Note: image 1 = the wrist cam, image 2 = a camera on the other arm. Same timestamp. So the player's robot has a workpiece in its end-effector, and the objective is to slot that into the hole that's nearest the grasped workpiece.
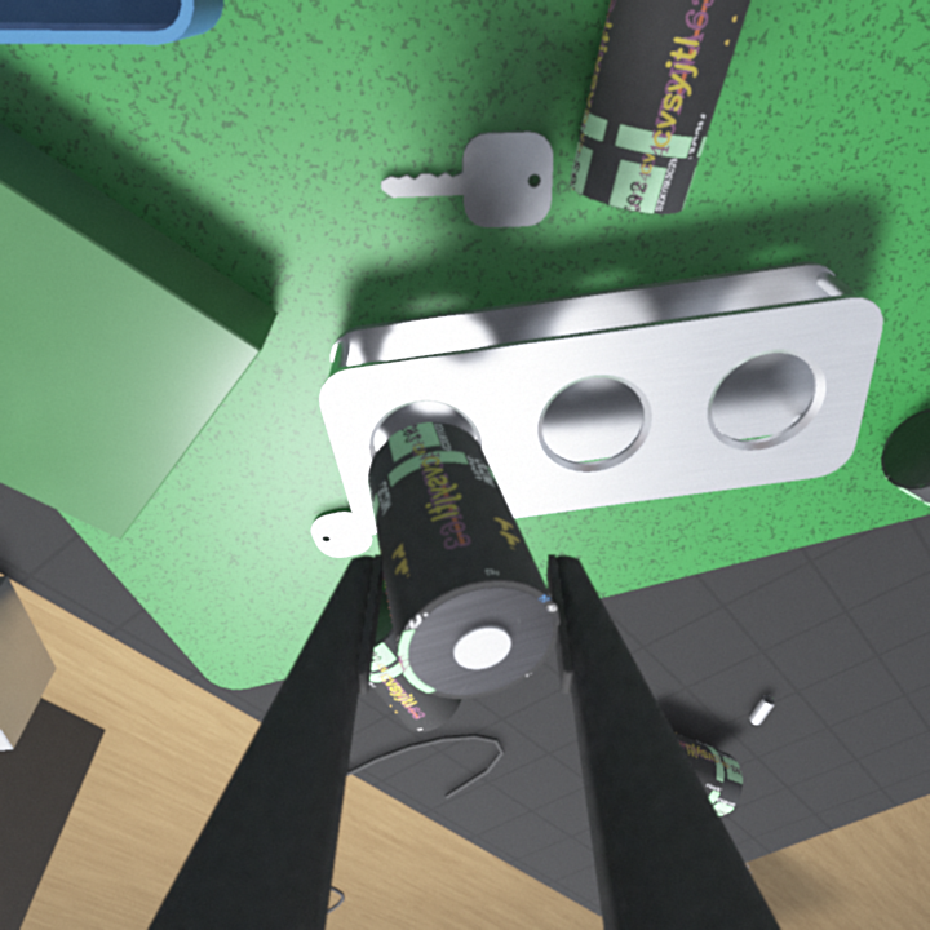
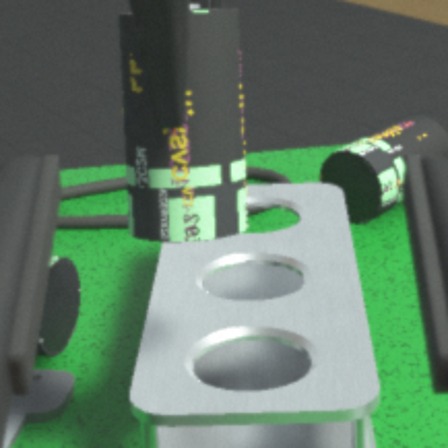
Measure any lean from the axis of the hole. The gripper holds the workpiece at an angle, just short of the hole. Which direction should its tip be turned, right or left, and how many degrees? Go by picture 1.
Right, 10 degrees

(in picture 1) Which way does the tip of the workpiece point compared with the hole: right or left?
Left

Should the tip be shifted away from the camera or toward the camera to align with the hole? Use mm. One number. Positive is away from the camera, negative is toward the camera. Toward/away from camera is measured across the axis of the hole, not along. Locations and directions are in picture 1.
16.4

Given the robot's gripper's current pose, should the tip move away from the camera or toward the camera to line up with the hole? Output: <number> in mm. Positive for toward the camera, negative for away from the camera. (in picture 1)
-16.4

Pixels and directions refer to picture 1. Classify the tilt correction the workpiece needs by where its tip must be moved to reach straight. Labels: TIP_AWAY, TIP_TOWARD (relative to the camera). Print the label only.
TIP_TOWARD

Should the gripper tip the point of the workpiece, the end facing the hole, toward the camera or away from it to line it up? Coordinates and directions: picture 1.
Toward the camera

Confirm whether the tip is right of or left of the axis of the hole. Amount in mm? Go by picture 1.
0.6 mm right

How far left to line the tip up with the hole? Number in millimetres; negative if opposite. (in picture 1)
0.6

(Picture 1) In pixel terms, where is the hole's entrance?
(426, 448)

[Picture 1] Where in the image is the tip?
(428, 474)

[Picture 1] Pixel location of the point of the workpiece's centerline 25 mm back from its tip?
(446, 532)

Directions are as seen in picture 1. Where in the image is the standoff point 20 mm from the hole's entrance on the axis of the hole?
(425, 486)

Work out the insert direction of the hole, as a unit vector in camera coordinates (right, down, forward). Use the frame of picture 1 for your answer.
[-0.05, -0.58, 0.81]

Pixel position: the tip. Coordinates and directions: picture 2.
(188, 230)

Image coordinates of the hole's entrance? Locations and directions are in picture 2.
(251, 357)

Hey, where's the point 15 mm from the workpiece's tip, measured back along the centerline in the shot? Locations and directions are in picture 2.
(186, 176)

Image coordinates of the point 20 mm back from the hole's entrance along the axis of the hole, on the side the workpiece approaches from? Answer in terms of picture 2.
(248, 290)

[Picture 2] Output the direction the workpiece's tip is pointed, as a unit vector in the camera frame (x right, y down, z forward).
[0.05, 1.00, 0.00]

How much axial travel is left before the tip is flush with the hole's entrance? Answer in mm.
36.4 mm

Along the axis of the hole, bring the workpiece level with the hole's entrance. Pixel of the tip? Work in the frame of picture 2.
(195, 352)

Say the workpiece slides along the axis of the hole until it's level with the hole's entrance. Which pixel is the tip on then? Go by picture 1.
(428, 405)
